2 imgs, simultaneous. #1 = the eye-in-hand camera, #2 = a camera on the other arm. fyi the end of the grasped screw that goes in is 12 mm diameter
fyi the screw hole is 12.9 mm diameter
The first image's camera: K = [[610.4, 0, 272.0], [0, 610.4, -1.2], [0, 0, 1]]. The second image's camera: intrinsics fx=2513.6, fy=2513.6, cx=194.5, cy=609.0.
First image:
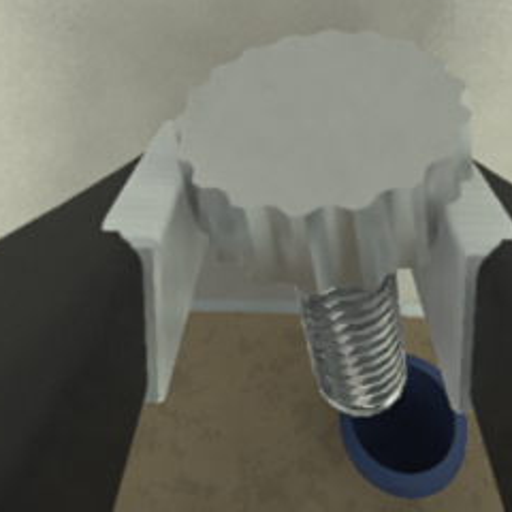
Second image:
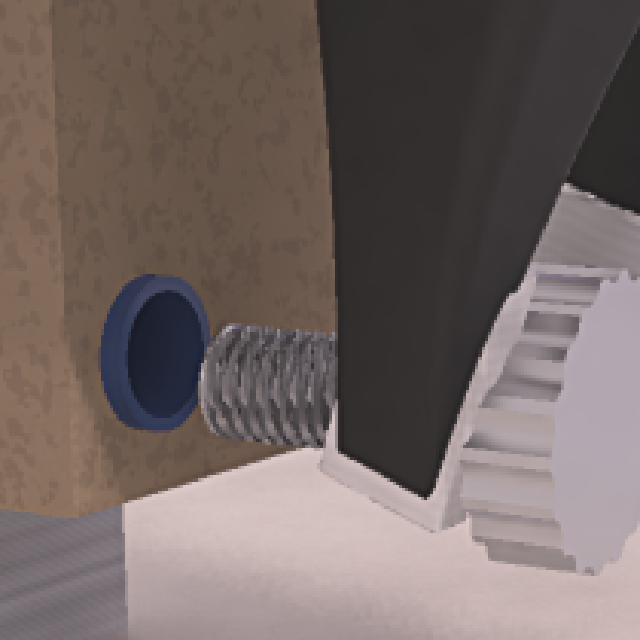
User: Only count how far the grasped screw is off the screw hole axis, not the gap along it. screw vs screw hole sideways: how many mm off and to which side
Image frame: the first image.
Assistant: 5.3 mm, left
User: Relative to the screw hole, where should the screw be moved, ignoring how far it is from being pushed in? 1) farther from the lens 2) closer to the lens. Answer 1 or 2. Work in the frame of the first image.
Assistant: 2
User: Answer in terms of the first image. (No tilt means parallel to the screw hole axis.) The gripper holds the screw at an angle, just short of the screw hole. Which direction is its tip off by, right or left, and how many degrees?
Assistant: Right, 5.5 degrees
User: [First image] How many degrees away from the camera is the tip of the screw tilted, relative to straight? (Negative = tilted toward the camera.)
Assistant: -2.1°
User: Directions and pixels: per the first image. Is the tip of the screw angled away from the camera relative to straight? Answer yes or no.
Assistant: no
